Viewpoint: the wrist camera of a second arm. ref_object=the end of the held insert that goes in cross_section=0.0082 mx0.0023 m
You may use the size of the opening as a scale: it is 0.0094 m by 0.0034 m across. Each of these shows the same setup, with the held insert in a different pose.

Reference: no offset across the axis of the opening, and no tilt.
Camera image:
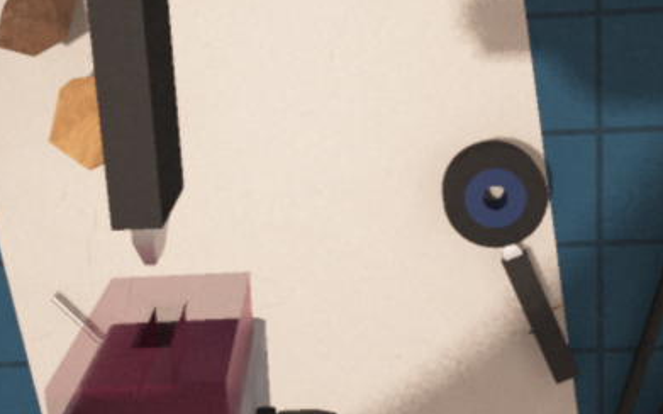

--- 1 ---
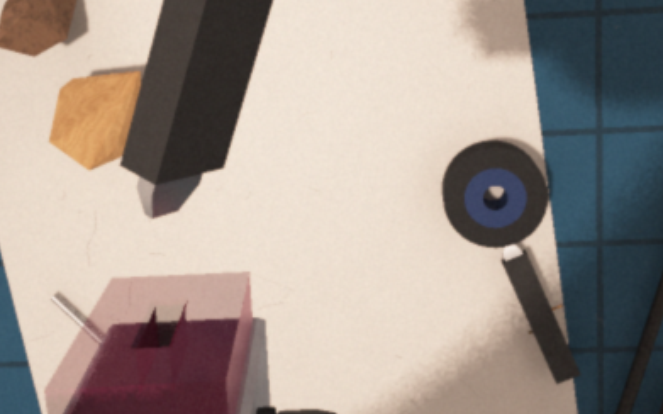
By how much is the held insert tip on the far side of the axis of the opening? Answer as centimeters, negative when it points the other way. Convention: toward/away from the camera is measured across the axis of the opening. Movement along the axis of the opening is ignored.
0.4
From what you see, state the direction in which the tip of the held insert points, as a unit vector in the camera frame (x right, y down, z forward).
[-0.31, 0.93, 0.21]
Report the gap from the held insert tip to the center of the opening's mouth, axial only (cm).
1.1 cm

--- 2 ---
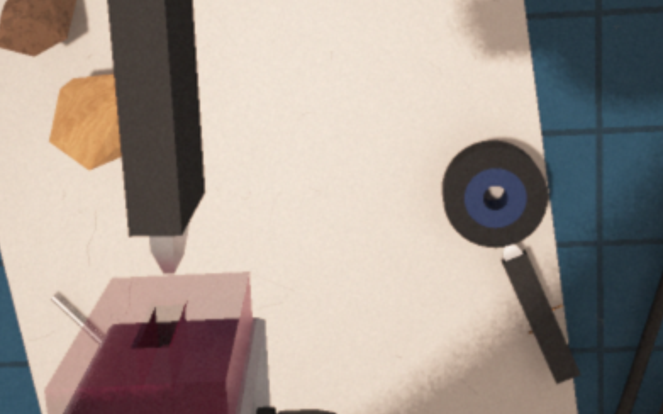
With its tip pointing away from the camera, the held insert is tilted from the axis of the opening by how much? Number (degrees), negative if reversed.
0
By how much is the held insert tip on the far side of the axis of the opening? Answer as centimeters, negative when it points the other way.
-0.4
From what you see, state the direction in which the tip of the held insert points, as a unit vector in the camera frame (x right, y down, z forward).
[0.01, 0.97, 0.23]
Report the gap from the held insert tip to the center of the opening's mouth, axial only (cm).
0.9 cm

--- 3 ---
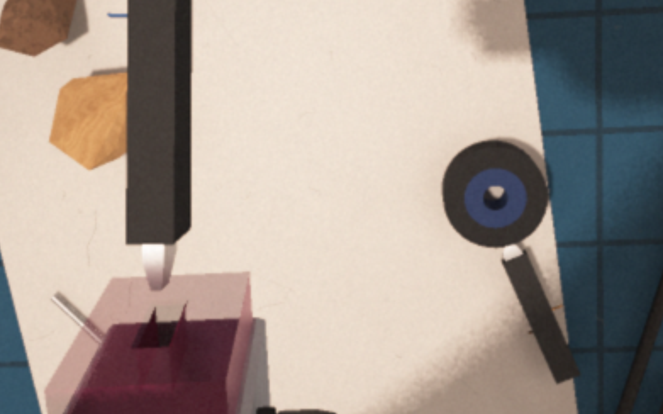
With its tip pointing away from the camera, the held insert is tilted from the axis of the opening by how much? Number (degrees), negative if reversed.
-14
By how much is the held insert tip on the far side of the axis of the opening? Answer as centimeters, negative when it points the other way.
0.3
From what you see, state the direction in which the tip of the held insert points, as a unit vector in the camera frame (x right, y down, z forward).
[0.00, 1.00, -0.04]
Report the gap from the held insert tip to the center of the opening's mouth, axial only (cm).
0.3 cm

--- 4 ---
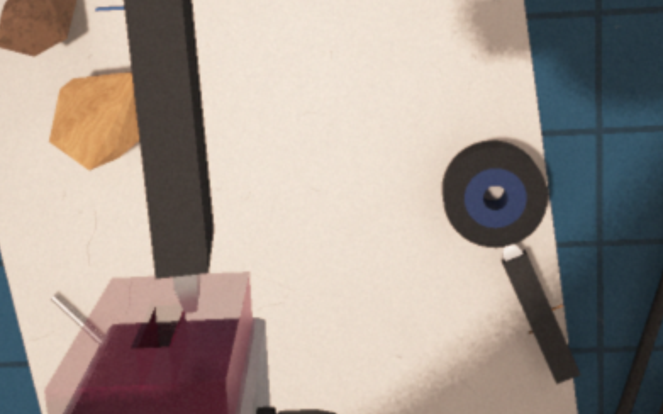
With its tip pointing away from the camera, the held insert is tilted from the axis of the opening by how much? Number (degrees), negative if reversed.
-2
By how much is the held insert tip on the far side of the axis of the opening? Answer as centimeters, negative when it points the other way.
-0.5
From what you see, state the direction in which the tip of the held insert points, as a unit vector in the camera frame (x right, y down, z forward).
[0.05, 0.98, 0.19]
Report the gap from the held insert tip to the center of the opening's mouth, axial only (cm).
0.4 cm

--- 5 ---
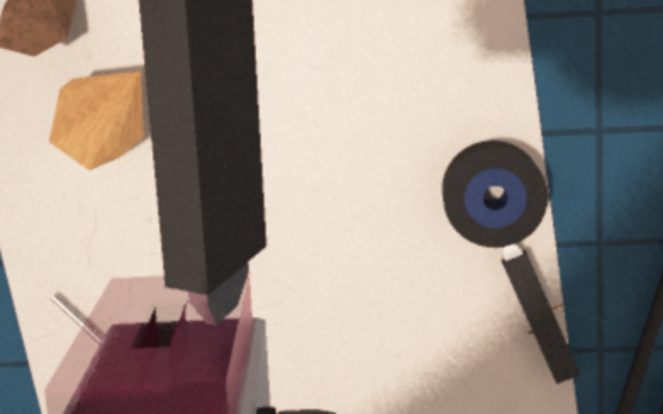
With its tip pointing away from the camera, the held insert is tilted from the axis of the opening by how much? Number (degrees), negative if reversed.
0
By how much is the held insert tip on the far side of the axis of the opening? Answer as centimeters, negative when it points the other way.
-0.4
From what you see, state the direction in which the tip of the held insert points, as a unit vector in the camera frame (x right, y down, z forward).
[0.02, 0.97, 0.23]
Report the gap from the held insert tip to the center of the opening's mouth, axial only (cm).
0.2 cm

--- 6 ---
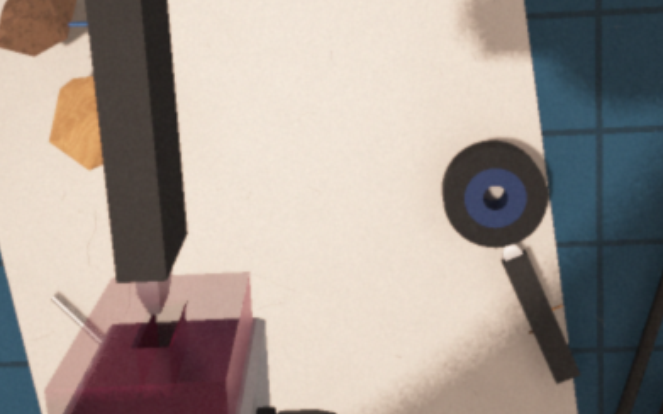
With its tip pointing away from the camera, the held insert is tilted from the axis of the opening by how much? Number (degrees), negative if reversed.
0
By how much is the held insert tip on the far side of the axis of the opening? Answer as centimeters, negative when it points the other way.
0.0
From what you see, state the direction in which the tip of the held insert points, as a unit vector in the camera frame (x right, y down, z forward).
[0.03, 0.97, 0.23]
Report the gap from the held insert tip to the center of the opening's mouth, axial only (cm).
0.2 cm

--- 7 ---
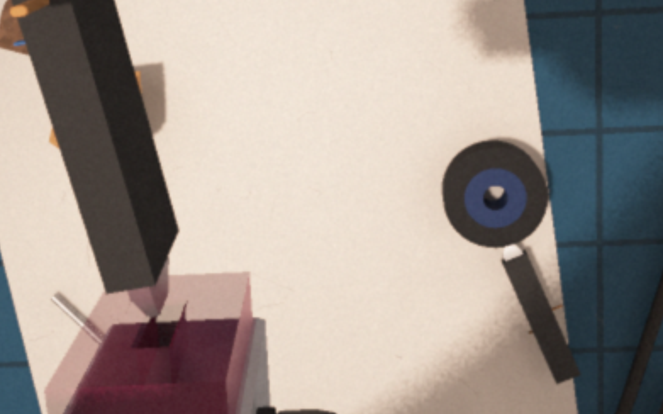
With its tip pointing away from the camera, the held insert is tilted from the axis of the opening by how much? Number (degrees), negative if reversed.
2
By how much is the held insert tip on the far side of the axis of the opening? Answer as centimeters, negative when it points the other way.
0.0
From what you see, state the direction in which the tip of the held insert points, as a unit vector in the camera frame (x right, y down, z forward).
[0.17, 0.94, 0.30]
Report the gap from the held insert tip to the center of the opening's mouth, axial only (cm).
0.2 cm
